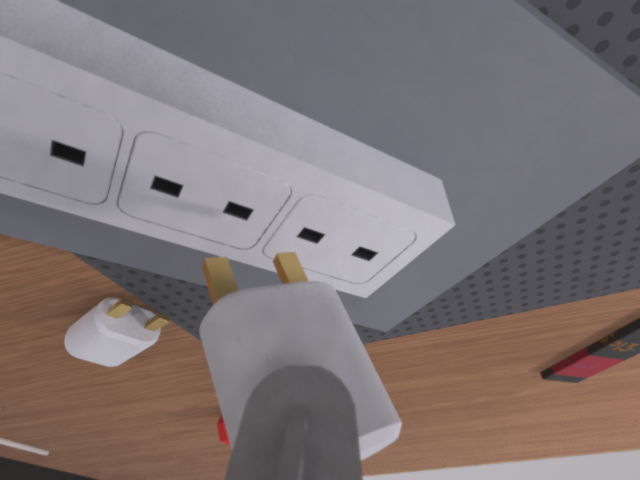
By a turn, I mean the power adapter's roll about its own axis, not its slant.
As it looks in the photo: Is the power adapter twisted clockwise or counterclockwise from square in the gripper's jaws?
Clockwise
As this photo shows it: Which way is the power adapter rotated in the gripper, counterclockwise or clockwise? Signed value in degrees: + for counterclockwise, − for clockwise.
-27
